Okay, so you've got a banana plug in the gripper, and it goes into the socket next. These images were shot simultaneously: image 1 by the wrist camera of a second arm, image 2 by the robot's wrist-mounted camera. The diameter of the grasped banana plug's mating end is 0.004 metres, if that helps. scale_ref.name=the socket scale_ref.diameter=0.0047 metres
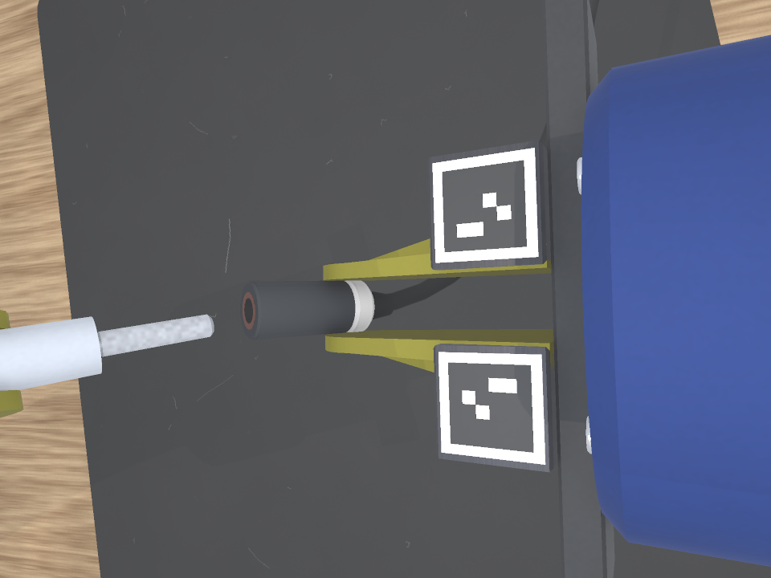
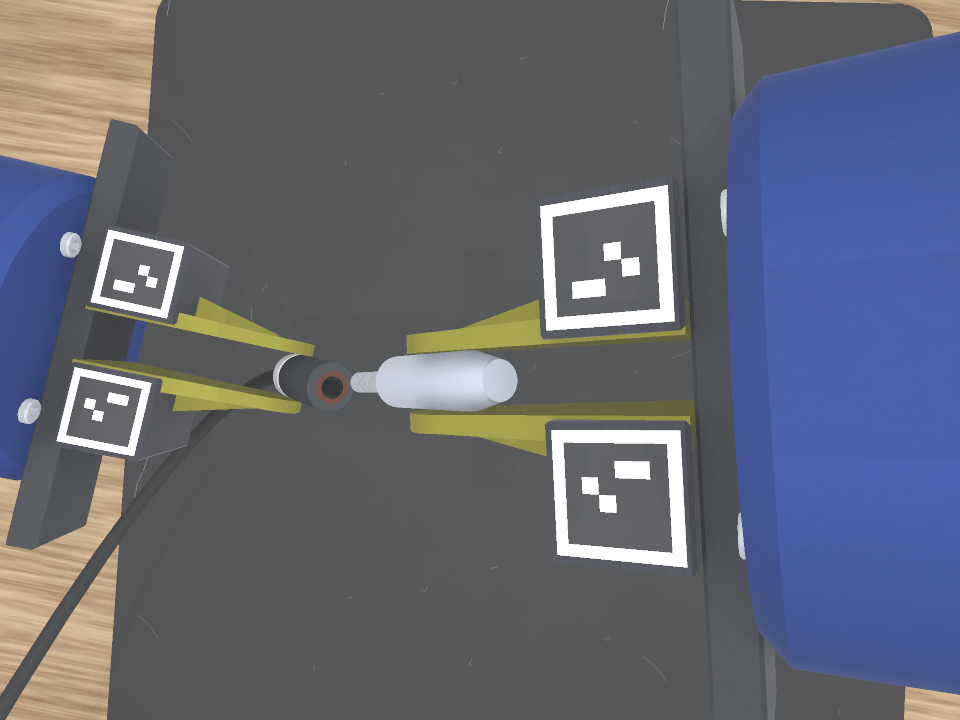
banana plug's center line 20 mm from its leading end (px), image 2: [404, 381]

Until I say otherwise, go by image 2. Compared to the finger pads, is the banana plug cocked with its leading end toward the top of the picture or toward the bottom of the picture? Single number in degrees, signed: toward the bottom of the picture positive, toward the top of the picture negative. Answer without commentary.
0.0
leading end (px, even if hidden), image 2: [358, 382]
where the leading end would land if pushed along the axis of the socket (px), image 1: [244, 323]

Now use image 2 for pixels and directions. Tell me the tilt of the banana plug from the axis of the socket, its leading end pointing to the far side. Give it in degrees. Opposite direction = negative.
2.8

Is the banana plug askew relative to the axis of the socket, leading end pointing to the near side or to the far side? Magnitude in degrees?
far side, 2.8°

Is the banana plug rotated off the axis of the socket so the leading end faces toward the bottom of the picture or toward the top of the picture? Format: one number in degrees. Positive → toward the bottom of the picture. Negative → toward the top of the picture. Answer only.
6.3

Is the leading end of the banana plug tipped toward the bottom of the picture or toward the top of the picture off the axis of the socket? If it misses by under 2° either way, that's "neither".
down
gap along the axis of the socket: 5.9 mm
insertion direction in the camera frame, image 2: [-0.57, -0.09, 0.82]
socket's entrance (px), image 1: [248, 310]
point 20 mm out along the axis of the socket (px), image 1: [123, 316]

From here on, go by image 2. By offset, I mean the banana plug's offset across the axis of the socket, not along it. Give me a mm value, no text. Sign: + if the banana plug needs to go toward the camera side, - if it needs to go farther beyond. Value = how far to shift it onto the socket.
2.5

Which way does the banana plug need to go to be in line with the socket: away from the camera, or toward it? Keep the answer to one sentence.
It needs to go toward the camera.
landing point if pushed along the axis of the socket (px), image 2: [347, 379]
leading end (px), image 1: [211, 325]
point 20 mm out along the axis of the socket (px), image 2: [374, 401]

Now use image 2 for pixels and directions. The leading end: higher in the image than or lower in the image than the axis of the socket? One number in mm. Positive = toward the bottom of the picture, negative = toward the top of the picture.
-2.5

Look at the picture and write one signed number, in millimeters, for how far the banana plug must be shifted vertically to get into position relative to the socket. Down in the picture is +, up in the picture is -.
+2.5 mm
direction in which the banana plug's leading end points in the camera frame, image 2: [-0.56, 0.03, 0.83]
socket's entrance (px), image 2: [332, 387]
